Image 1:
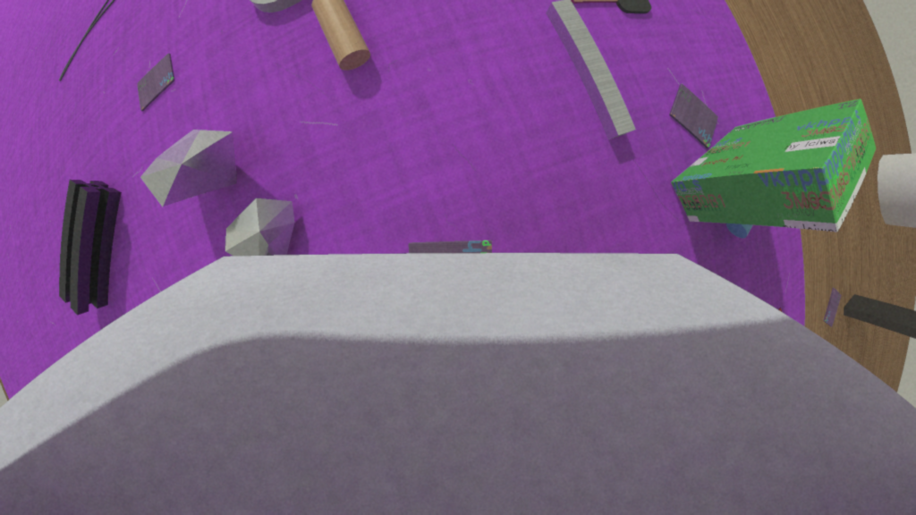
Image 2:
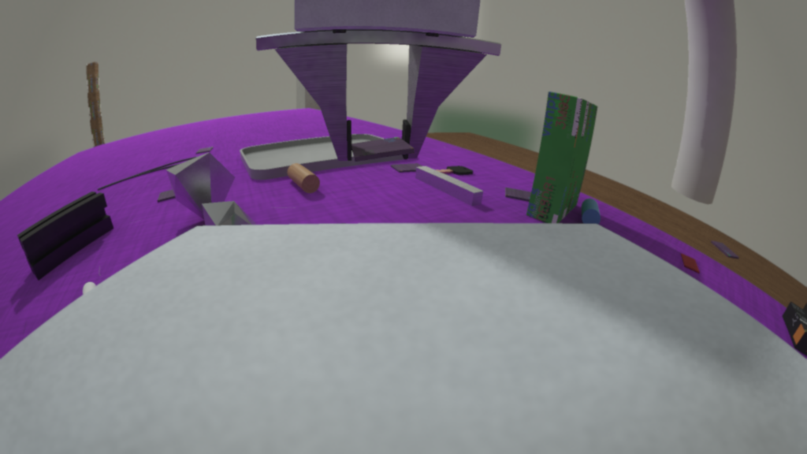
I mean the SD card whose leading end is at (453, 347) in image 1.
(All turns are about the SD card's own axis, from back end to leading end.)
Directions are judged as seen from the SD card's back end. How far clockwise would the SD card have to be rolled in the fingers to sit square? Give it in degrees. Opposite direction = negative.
-7
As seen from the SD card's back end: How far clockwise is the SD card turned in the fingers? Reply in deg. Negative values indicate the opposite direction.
7
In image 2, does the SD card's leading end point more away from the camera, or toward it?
Toward
